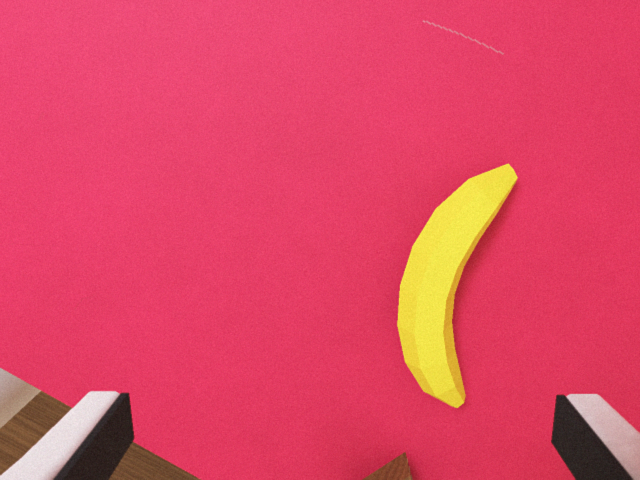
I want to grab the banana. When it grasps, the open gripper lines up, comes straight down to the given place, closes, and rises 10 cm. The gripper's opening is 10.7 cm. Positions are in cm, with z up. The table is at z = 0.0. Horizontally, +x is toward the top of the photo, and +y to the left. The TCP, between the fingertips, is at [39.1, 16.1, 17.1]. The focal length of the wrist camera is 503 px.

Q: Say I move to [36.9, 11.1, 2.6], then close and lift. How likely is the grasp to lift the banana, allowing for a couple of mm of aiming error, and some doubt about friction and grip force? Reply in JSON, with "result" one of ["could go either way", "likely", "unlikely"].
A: {"result": "could go either way"}

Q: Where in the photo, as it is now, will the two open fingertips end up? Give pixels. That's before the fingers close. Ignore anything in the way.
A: [331, 299] and [530, 299]

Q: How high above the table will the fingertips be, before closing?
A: 2.6 cm
